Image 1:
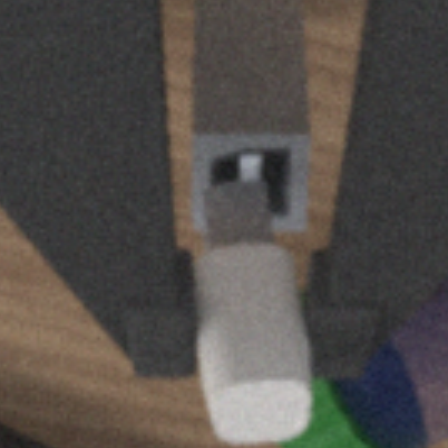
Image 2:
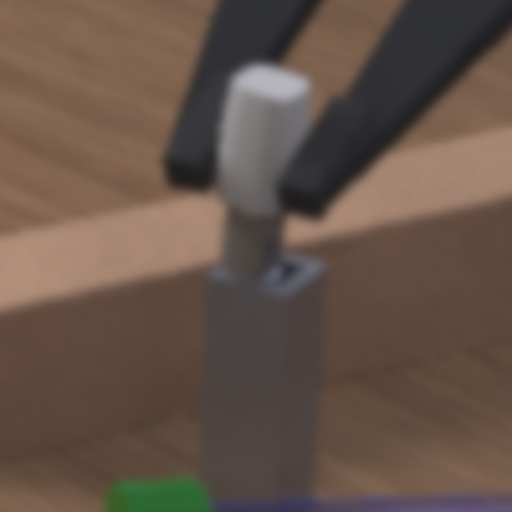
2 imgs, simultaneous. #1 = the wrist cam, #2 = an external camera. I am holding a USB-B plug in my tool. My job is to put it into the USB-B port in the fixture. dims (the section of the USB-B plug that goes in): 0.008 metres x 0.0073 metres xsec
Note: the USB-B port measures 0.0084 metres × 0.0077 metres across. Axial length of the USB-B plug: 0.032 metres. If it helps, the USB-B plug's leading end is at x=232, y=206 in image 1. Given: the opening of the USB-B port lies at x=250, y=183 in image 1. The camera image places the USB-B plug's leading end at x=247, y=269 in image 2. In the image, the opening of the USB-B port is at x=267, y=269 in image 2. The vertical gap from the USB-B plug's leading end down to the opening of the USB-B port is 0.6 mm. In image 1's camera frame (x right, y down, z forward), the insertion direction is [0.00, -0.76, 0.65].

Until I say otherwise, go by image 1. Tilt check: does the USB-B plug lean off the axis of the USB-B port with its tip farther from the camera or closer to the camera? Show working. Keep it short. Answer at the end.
If it were straight, the USB-B plug would be seen about 40° from end-on
It's seen about 42° from end-on
Its rear end leans 42 - 40 = 2° farther from the camera, so its tip points closer to the camera
Answer: Closer
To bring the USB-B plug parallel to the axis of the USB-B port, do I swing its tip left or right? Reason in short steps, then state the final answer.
Tip at x=232, y=206
30 mm back along its center line: x=260, y=399
If it were straight, that would be at x=234, y=394
The difference has a component of 25.8 px right
At about 9.53 px/mm, that's 25.8 / 9.53 = 2.7 mm
Its rear end leans asin(2.7 / 30) = 5° that way, so its tip points left
Answer: Right
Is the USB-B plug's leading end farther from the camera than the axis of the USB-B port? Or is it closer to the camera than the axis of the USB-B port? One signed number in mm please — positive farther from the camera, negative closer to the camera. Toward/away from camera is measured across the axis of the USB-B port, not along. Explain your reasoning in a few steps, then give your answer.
Image 1: tip at x=232, y=206, USB-B port at x=250, y=183
Image 2: tip at x=247, y=269, USB-B port at x=267, y=269
Let g be the gap along the axis, d the offset away from image 1's camera, and s the offset to the right in image 1
s ≈ -2.1 mm
In image 1 it looks 2.6 mm out along the axis: 0.64 g + 0.77 d + 0.01 s = 2.6
In image 2 it looks -0.2 mm out along the axis: 0.92 g - 0.36 d - 0.16 s = -0.2
Solving: g = 0.6 mm, d = 2.9 mm
Answer: 2.9
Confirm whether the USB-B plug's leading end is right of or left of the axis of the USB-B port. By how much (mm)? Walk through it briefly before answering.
Tip at x=232, y=206, USB-B port at x=250, y=183
Gap along the axis ≈ 0.6 mm
Pushed straight in, it lands at x=232, y=202
Its miss has a component of 17.9 px left
Scale that way ≈ 8.53 px/mm
Offset = 17.9 / 8.53 = 2.1 mm
Answer: 2.1 mm left
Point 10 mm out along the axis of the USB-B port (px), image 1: x=251, y=241
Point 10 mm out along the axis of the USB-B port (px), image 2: x=270, y=209
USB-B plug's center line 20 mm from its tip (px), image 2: x=262, y=153
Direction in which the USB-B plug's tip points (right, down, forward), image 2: [-0.04, 0.91, 0.41]
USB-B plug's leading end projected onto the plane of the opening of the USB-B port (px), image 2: x=247, y=273
